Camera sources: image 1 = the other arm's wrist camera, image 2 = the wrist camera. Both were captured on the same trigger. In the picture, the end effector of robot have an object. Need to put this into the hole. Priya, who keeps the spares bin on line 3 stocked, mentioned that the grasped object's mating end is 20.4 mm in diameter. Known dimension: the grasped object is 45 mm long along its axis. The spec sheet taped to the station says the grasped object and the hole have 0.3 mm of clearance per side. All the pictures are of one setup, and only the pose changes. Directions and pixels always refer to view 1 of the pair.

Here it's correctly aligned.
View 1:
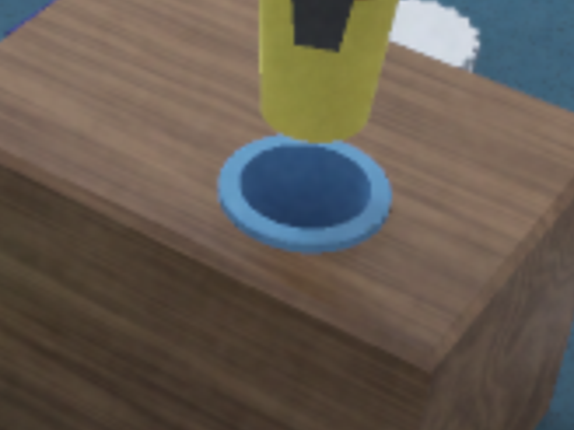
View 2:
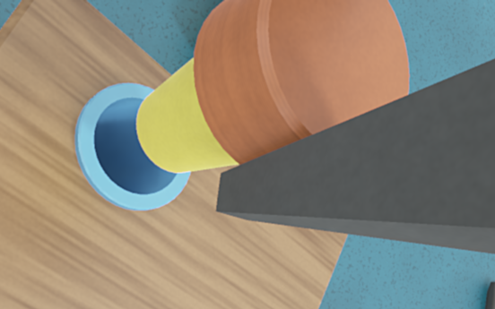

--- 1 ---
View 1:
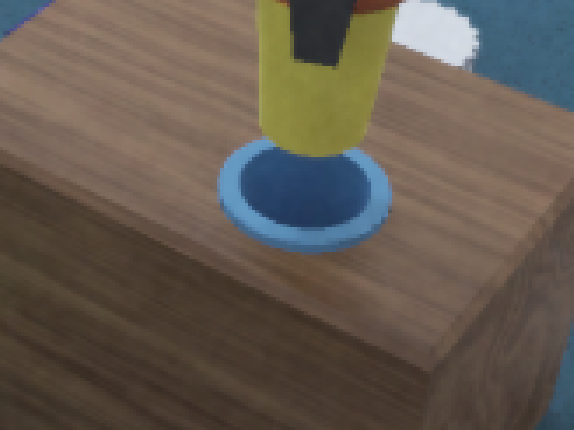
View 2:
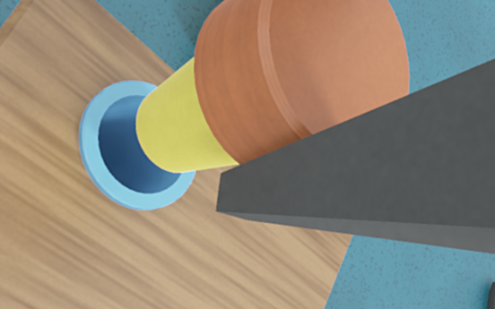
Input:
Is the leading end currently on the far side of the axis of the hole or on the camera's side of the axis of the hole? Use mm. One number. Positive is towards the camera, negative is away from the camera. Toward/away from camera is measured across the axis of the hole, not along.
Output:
0.2
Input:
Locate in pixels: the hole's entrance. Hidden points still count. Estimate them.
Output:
(305, 185)

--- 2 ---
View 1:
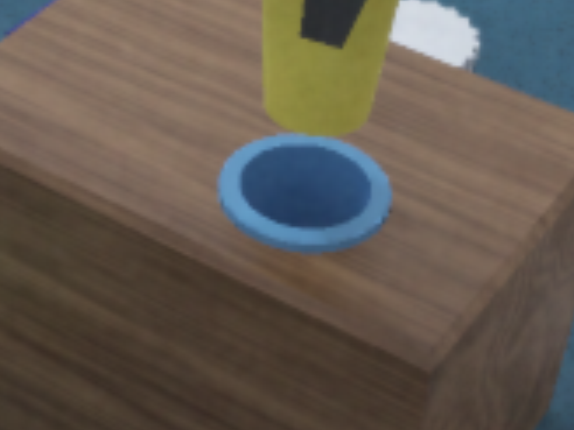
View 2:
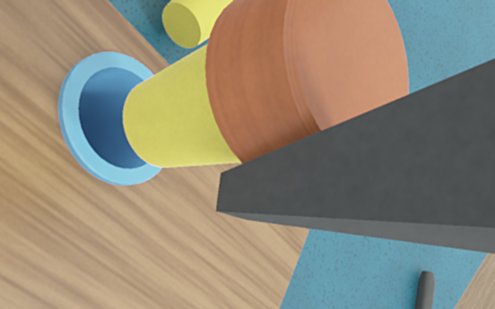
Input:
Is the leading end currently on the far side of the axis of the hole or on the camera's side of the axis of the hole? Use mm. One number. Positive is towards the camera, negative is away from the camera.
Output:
-3.8
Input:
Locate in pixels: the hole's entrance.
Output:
(305, 185)

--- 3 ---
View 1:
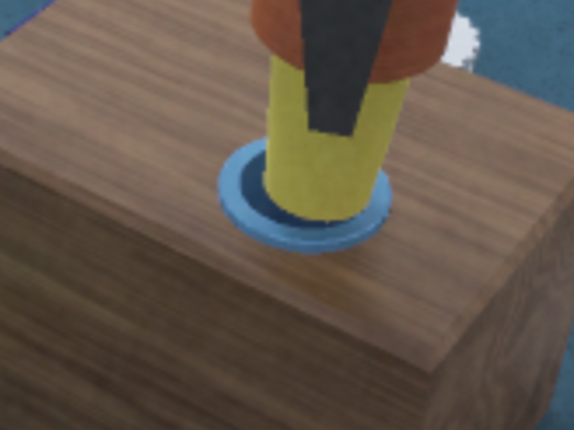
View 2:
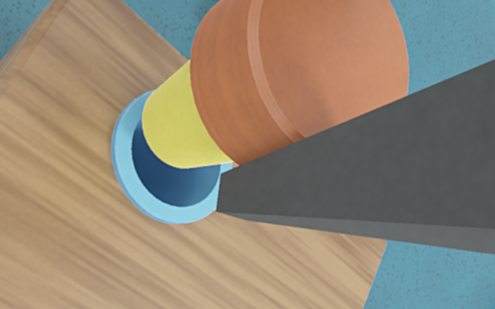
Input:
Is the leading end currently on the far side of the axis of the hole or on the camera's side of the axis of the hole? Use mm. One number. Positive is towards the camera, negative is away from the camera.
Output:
4.9
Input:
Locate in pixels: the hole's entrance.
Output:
(305, 185)

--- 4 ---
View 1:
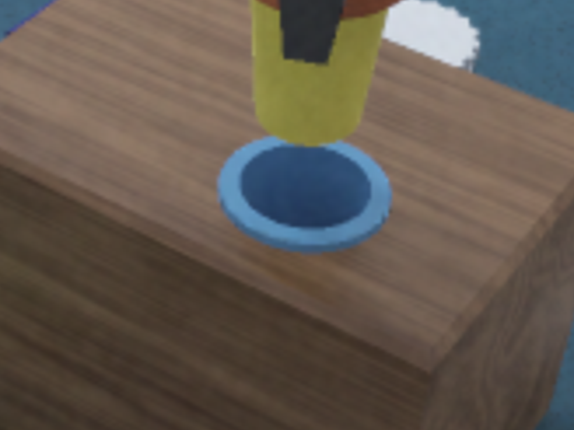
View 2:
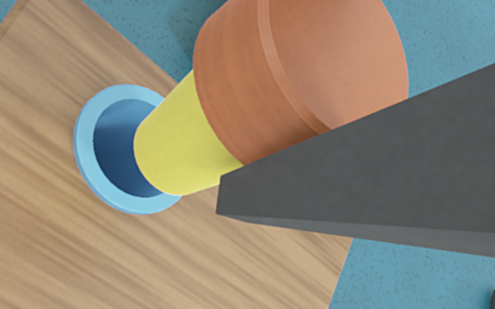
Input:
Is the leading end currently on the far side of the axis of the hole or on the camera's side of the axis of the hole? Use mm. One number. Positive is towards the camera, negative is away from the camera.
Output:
-4.0
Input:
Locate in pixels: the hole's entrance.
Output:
(305, 185)
